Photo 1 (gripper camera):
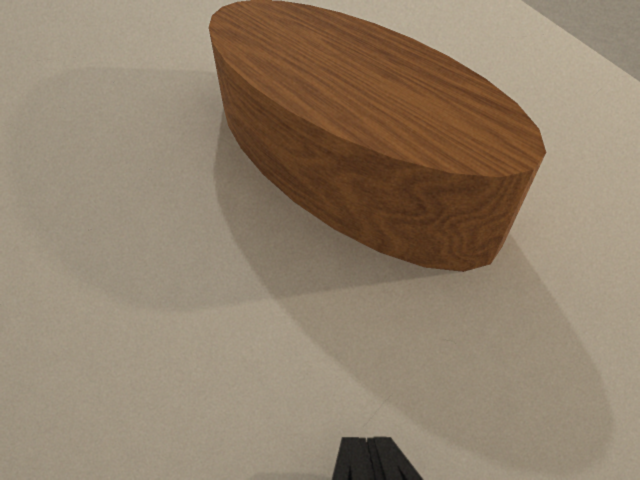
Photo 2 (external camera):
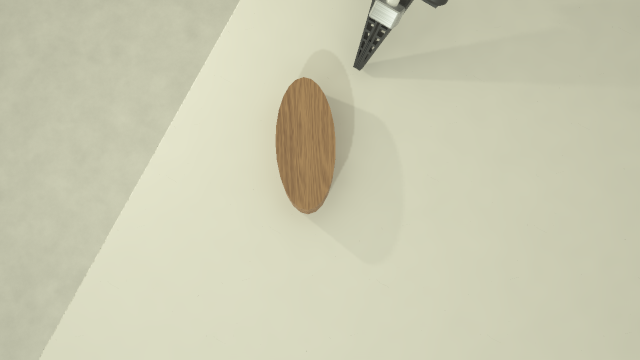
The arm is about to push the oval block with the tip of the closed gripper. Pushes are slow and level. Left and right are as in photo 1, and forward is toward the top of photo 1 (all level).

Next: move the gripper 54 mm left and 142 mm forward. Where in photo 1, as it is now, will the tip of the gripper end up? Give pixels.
(225, 125)

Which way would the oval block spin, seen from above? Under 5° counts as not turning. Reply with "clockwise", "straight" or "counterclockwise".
straight
